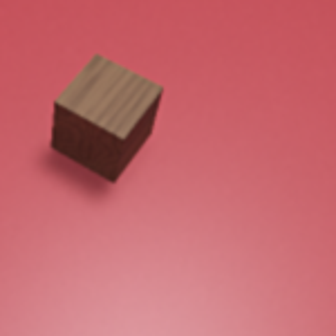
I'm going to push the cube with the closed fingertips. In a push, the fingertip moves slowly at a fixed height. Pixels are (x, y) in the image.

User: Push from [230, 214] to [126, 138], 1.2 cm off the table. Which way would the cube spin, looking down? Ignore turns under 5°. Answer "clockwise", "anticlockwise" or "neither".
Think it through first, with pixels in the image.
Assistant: In the image, it goes mostly left.
The center of mass is at [105, 118]. Projected to the push's height, it's at [104, 122].
The push's line passes through the center of mass.
Pushing left, through the center of mass, slides it with almost no turn.
Answer: neither
